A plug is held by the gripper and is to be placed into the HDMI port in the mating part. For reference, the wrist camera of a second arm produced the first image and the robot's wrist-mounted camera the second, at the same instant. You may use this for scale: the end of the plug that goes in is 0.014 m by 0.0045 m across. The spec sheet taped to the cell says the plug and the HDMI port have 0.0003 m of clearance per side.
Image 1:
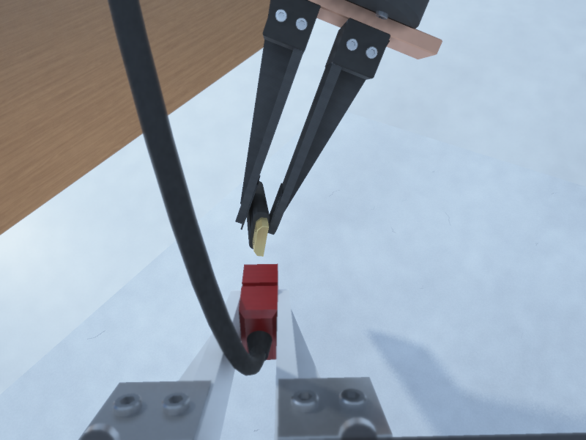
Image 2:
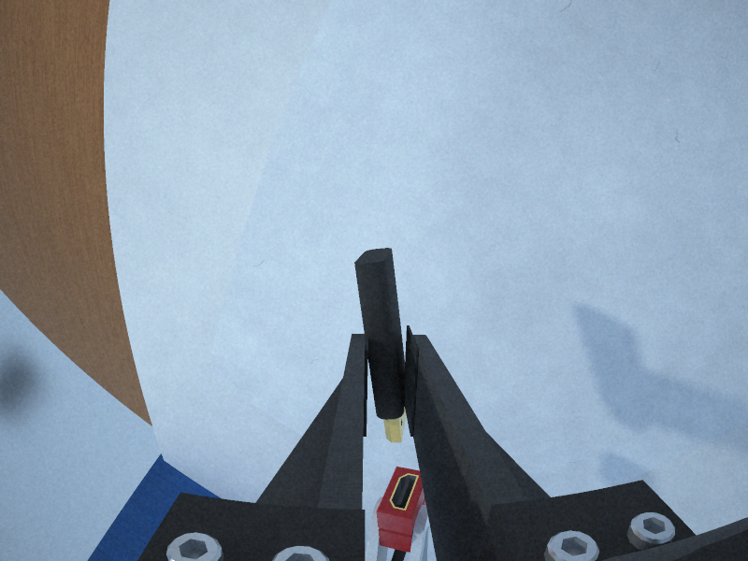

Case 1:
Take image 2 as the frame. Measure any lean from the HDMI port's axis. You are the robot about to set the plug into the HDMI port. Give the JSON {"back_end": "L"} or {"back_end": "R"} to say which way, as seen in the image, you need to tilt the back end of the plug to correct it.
{"back_end": "R"}

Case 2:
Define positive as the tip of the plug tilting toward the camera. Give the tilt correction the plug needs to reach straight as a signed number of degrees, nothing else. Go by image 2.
-7.7

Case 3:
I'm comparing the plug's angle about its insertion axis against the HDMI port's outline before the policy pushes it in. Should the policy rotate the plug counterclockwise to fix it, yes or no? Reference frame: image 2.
No.

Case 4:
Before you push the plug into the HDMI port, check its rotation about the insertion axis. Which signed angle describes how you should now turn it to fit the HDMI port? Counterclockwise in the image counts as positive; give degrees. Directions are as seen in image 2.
-11.3°

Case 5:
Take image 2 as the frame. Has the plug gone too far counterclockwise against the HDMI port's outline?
Yes

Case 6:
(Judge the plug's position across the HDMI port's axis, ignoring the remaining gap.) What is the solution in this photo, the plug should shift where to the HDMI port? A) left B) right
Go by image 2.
B

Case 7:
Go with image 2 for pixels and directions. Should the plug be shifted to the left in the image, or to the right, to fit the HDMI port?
It should be shifted to the right.

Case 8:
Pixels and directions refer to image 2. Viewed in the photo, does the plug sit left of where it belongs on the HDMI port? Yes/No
Yes
